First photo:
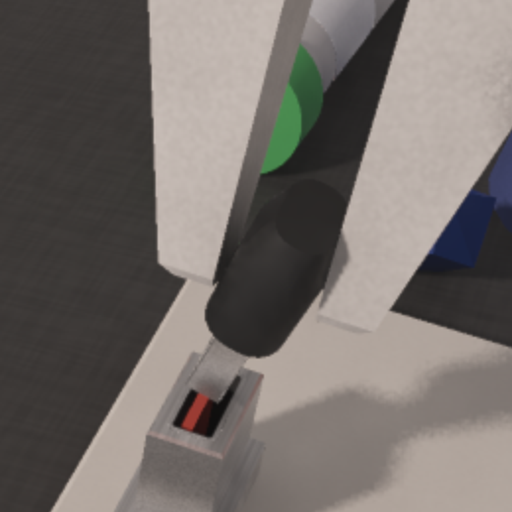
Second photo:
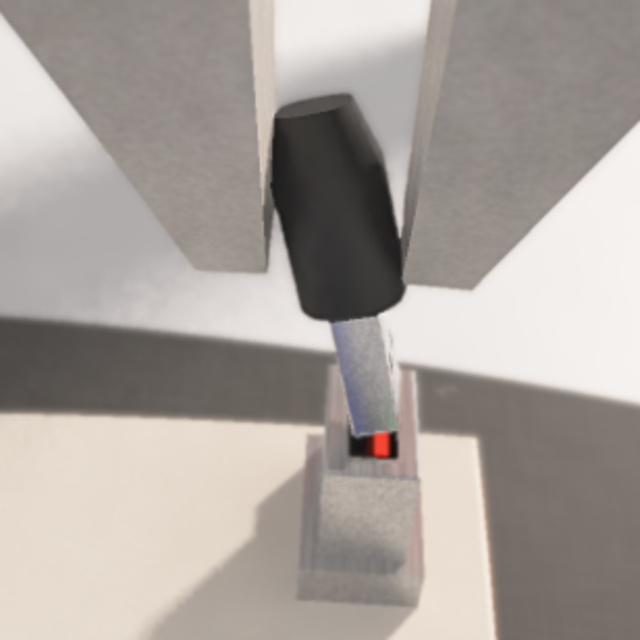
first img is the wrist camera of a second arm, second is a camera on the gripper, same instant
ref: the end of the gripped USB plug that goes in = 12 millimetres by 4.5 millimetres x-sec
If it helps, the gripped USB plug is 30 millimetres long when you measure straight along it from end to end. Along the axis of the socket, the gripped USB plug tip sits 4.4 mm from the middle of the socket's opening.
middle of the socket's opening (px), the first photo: (207, 401)
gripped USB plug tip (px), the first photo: (220, 358)
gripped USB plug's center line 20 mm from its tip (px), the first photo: (277, 269)
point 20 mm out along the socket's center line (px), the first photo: (234, 269)
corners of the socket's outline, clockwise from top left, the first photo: (203, 364), (242, 377), (211, 439), (170, 426)
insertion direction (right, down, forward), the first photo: [-0.07, 0.73, 0.68]
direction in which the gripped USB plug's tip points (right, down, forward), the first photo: [-0.20, 0.45, 0.87]
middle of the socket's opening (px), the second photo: (372, 416)
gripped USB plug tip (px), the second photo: (378, 404)
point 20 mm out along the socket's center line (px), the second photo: (391, 255)
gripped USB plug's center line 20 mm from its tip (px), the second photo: (338, 212)
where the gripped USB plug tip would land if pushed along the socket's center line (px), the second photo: (374, 437)
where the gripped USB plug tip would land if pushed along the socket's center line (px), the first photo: (214, 385)

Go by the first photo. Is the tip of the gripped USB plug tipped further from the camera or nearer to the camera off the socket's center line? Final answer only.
further

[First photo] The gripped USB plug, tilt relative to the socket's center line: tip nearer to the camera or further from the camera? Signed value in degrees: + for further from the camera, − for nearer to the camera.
17

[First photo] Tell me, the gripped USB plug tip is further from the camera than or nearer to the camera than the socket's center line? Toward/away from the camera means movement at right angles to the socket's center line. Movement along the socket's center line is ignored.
further

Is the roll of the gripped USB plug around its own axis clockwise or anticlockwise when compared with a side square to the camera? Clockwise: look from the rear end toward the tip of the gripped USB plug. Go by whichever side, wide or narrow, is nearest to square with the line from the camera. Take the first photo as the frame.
anticlockwise

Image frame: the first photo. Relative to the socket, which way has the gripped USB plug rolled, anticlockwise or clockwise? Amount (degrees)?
clockwise, 1 degree

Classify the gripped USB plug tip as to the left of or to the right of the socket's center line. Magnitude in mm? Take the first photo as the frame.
0 mm

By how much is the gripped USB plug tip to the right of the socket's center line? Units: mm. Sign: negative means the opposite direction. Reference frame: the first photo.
0

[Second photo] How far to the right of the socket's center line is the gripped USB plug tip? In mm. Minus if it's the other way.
0
